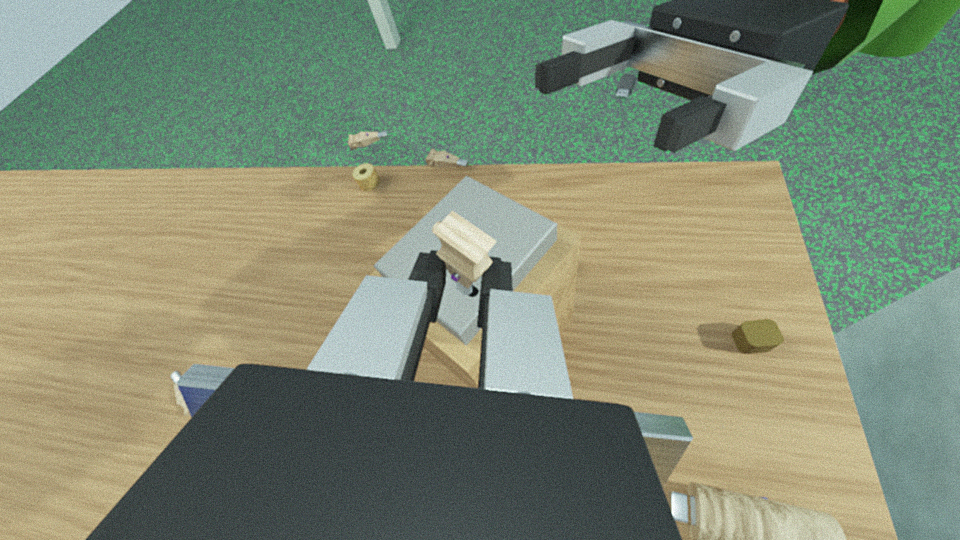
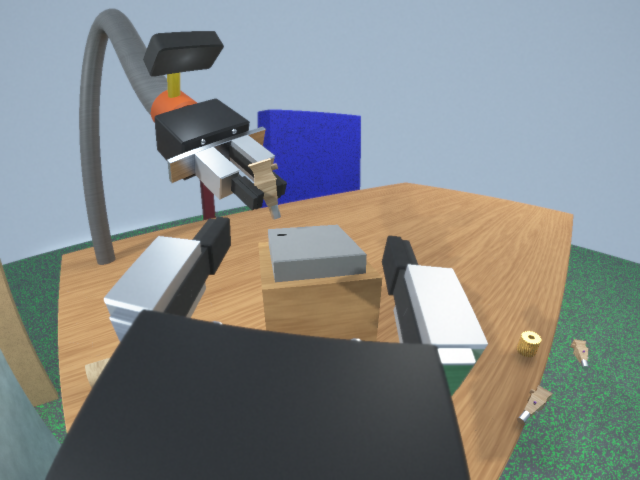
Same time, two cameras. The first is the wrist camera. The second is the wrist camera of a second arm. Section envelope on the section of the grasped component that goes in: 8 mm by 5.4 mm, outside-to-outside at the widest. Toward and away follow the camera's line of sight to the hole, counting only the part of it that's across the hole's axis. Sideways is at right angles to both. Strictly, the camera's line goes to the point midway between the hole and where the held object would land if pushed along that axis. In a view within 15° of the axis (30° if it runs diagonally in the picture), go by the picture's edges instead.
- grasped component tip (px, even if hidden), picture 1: (463, 287)
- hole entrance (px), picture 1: (470, 290)
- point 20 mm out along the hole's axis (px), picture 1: (462, 269)
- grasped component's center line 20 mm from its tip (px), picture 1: (464, 270)
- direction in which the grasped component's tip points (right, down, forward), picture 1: [-0.05, 0.39, 0.92]
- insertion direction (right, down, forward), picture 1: [0.17, 0.50, 0.85]
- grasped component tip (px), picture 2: (276, 217)
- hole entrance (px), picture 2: (281, 234)
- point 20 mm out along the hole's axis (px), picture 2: (280, 211)
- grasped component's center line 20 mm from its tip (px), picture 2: (269, 195)
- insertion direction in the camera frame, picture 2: [0.01, 0.95, 0.32]
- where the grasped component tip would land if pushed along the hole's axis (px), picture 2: (277, 233)
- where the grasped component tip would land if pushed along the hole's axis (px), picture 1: (469, 300)

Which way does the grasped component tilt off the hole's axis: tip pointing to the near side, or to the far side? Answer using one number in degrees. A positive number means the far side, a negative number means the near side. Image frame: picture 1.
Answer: 12

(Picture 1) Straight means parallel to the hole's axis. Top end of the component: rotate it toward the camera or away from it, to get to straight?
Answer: Away

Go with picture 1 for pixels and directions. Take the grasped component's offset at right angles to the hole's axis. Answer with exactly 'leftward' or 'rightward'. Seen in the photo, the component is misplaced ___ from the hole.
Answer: leftward

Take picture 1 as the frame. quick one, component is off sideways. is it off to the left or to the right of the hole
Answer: to the left

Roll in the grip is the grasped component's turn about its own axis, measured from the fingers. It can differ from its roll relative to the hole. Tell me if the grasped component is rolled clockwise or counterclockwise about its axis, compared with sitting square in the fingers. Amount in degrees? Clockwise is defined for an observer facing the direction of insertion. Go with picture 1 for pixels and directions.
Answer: 32 deg clockwise

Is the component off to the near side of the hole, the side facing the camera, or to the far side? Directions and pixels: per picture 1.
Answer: near

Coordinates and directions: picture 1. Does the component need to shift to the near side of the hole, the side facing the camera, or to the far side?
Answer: far

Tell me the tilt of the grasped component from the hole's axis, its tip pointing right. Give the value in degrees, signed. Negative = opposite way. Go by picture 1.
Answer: -9

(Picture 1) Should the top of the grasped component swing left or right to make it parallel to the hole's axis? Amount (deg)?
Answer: 9 deg left

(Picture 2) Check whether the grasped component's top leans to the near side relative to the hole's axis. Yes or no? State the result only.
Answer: yes

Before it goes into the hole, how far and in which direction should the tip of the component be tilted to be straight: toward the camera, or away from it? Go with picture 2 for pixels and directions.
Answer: 4° toward the camera
